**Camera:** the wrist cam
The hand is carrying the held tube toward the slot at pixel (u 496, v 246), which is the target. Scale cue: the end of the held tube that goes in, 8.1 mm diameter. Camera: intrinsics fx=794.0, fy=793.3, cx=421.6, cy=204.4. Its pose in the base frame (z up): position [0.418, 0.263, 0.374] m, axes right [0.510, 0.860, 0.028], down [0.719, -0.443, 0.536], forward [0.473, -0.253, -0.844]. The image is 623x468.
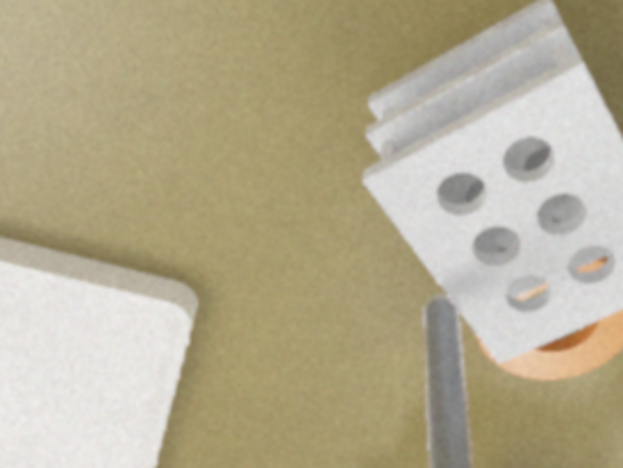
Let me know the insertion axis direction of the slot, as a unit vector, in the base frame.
[0.00, 0.00, -1.00]
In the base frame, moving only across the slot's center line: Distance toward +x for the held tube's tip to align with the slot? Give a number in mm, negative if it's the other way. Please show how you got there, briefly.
Move to the right ≈ 14.3 mm, along [0.39, 0.92, 0.00]
Move further from the camera ≈ -11.2 mm, along [0.92, -0.39, 0.00]
x: 14.3 × 0.39 + -11.2 × 0.92 = -4.7 mm
=> -4.7
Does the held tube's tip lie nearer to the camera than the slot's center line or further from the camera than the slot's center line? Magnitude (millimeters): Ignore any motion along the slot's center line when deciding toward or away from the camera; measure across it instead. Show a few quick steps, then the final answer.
Tip at (440, 307), slot at (496, 246)
Gap along the axis ≈ 5.2 mm
Pushed straight in, it lands at (439, 292)
Its miss has a component of 39.0 px further from the camera
Scale that way ≈ 3.48 px/mm
Offset = 39.0 / 3.48 = 11.2 mm
=> further, 11.2 mm
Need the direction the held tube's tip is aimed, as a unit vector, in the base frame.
[0.00, 0.00, -1.00]
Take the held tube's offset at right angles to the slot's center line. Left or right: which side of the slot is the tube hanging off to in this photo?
left
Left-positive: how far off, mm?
14.3 mm
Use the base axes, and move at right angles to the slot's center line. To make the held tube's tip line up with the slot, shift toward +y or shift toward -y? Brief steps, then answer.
Move to the right ≈ 14.3 mm, along [0.39, 0.92, 0.00]
Move further from the camera ≈ -11.2 mm, along [0.92, -0.39, 0.00]
y: 14.3 × 0.92 + -11.2 × -0.39 = 17.5 mm
=> +y
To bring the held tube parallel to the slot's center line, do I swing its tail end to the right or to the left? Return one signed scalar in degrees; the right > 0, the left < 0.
0
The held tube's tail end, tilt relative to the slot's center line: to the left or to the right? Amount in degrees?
0°
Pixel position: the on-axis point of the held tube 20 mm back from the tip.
(444, 369)
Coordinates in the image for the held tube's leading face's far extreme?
(442, 319)
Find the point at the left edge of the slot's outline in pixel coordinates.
(472, 249)
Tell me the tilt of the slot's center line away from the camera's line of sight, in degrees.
36°
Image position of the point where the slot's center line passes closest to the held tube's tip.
(499, 260)
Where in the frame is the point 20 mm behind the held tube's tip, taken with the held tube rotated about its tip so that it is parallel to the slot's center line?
(445, 369)
